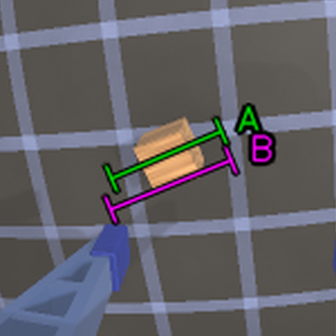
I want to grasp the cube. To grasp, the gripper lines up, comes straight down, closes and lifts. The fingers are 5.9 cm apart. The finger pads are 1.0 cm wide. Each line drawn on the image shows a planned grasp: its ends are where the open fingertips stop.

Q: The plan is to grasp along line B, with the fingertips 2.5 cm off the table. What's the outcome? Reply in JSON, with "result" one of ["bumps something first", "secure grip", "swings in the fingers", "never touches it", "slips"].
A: {"result": "never touches it"}
